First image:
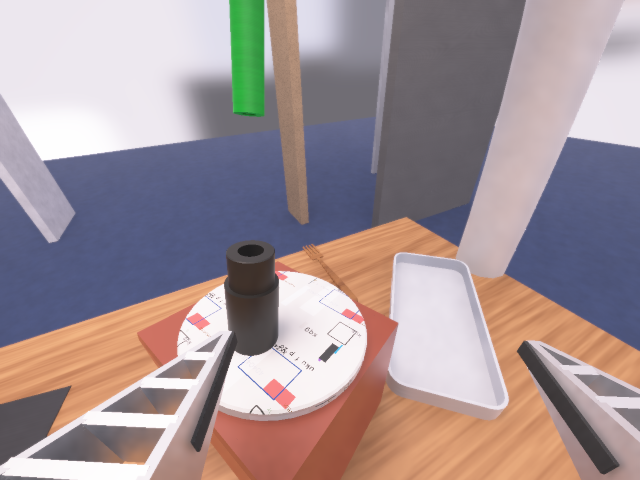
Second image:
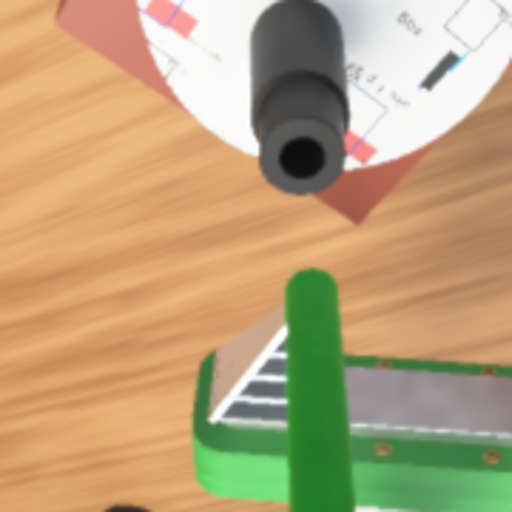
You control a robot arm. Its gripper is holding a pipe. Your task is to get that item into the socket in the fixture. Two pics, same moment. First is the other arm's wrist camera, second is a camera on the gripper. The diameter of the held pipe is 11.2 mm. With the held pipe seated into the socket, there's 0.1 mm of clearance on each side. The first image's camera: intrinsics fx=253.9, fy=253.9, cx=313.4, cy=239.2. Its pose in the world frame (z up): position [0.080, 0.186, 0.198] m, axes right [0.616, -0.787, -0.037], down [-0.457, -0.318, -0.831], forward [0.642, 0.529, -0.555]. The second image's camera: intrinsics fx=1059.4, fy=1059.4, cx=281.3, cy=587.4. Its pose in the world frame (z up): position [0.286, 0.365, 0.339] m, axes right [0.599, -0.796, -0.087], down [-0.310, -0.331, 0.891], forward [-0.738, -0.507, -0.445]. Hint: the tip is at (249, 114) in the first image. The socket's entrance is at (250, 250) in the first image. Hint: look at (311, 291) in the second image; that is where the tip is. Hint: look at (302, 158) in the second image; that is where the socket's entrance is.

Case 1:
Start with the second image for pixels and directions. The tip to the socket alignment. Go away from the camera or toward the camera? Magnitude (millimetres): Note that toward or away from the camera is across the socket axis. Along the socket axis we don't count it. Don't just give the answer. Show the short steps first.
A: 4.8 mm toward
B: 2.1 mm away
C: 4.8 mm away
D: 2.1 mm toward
The second image: tip at (311, 291), socket at (302, 158)
The first image: tip at (249, 114), socket at (250, 250)
Let g be the gap along the axis, d the offset away from the second image's camera, and s the offset to the right in the second image
s ≈ 0.4 mm
In the second image it looks 25.8 mm out along the axis: 0.55 g + 0.84 d = 25.8
In the first image it looks 50.0 mm out along the axis: 0.88 g - 0.47 d - 0.09 s = 50.0
Solving: g = 54.3 mm, d = -4.8 mm
So: C
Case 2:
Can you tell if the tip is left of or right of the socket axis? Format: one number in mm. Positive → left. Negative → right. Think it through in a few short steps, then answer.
Tip at (311, 291), socket at (302, 158)
Gap along the axis ≈ 54.3 mm
Pushed straight in, it lands at (303, 140)
Its miss has a component of 1.6 px right
Scale that way ≈ 4.19 px/mm
Offset = 1.6 / 4.19 = 0.4 mm
So: -0.4
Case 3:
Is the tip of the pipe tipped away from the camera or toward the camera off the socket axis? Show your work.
Tip at (311, 291)
50 mm back along its center line: (319, 450)
If it were straight, that would be at (321, 474)
The difference has a component of 22.9 px toward the camera
At about 3.71 px/mm, that's 22.9 / 3.71 = 6.2 mm
Its tail end leans asin(6.2 / 50) = 7° that way, so its tip points away from the camera
So: Away
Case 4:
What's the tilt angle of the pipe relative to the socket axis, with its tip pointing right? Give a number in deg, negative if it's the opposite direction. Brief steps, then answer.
Tip at (311, 291)
50 mm back along its center line: (319, 450)
If it were straight, that would be at (321, 474)
The difference has a component of 1.0 px left
At about 5.59 px/mm, that's 1.0 / 5.59 = 0.2 mm
Its tail end leans asin(0.2 / 50) = 0° that way
So: 0
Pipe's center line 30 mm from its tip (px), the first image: (247, 14)
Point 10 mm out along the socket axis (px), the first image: (250, 229)
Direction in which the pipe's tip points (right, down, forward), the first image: [-0.06, 0.95, 0.32]
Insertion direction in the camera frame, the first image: [-0.07, 0.90, 0.43]
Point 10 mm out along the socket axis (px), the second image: (303, 183)
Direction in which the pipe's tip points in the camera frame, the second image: [-0.01, -0.75, 0.67]
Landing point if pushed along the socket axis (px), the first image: (253, 245)
